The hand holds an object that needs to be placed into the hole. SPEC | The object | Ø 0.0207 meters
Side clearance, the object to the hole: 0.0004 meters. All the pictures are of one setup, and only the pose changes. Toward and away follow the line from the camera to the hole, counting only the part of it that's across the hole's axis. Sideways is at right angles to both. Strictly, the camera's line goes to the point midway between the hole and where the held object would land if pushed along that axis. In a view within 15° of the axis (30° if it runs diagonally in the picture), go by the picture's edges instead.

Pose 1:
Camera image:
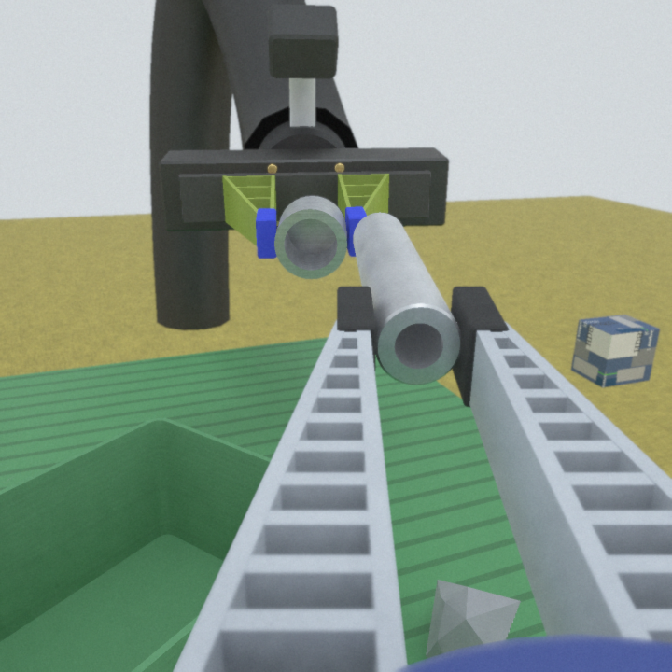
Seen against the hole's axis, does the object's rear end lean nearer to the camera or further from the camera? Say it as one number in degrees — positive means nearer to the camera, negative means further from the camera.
+4
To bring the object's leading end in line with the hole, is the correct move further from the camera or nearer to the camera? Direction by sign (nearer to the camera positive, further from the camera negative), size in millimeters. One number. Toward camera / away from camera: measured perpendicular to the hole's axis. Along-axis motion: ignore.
-2.8
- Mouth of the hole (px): [310, 245]
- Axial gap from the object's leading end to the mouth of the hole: 3.6 mm

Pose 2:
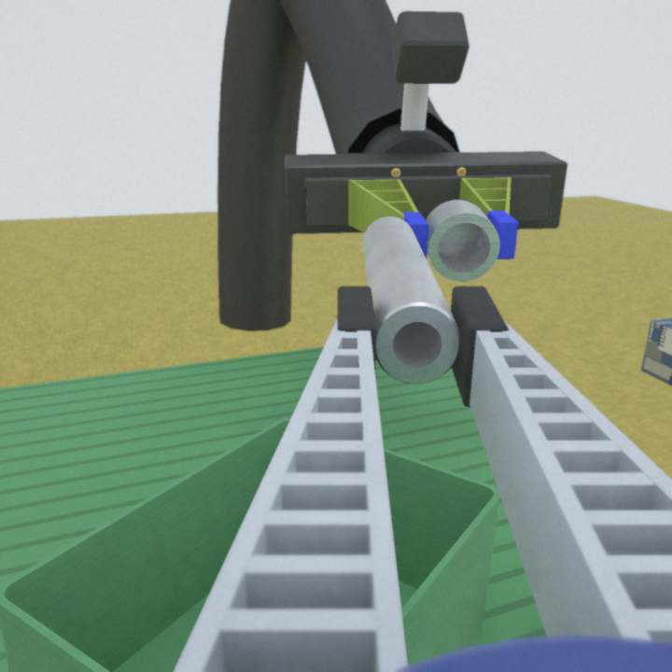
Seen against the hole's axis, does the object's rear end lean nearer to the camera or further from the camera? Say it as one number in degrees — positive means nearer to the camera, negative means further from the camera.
+5
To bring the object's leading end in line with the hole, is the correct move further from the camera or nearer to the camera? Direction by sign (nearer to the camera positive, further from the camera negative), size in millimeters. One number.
-17.4
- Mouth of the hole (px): [464, 248]
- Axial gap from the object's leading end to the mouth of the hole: 8.3 mm

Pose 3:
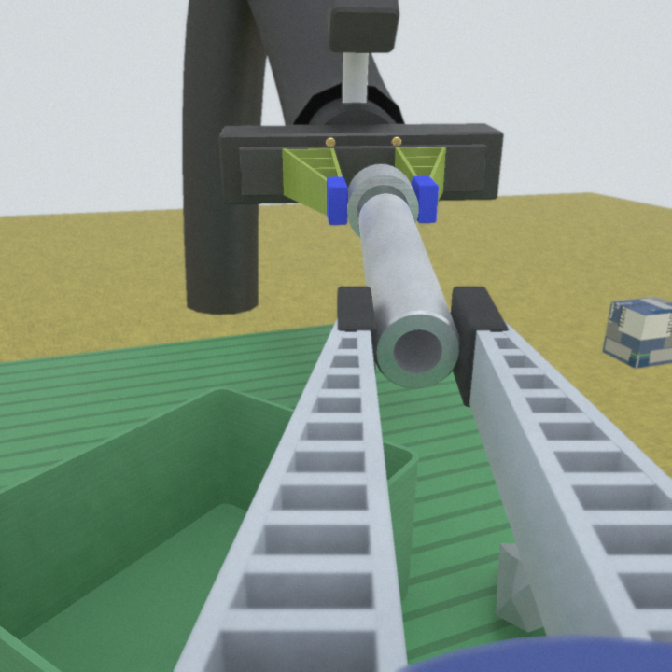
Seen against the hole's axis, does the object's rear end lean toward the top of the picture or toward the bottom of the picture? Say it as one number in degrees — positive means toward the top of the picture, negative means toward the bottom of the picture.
0
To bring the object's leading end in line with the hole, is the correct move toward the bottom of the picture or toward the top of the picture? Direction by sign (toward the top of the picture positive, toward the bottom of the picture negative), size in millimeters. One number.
0.0
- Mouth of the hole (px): [382, 210]
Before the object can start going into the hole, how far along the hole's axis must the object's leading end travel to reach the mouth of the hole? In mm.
Can't tell exactly from nearly end-on: about 0 to 25 mm. A side view would help.

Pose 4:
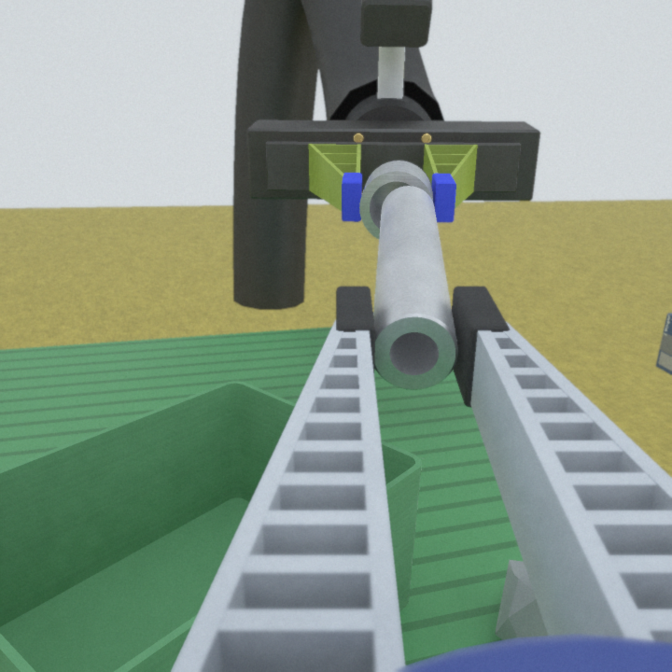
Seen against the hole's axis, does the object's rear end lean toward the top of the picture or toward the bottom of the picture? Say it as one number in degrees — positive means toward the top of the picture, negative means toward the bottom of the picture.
-2
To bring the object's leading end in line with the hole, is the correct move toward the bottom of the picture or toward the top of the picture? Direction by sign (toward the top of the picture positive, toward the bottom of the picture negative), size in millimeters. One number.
-0.2
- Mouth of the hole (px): [396, 208]
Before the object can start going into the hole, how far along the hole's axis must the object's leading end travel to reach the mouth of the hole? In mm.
Can't tell exactly from nearly end-on: about 0 to 17 mm. A side view would help.
